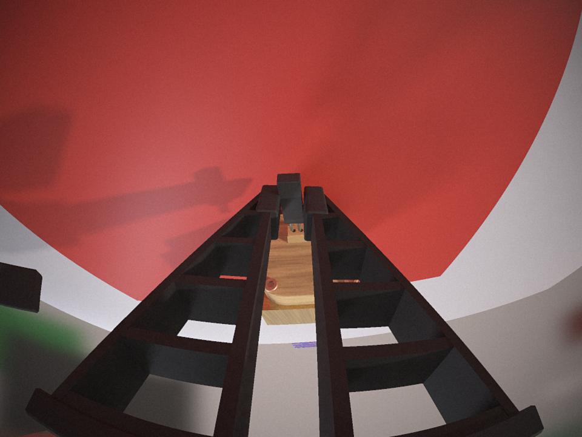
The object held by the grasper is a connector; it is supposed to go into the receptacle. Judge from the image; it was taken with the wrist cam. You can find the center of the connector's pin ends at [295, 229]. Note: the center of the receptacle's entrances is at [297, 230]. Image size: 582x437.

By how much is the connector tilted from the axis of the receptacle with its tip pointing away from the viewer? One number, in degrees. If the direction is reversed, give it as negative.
0

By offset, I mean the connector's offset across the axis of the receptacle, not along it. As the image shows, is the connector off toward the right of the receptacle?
No

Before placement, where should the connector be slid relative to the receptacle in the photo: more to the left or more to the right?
It should be slid more to the right.

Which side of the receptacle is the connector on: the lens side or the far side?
the lens side

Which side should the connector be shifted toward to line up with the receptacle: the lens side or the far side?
the far side
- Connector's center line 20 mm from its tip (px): [292, 202]
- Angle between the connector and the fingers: 65°
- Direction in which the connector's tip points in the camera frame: [0.10, 0.56, 0.82]
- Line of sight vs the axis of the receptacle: 32°
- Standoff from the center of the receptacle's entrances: 7 mm
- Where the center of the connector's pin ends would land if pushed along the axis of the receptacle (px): [296, 237]
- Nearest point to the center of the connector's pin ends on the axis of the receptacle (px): [297, 222]
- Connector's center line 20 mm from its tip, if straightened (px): [294, 202]
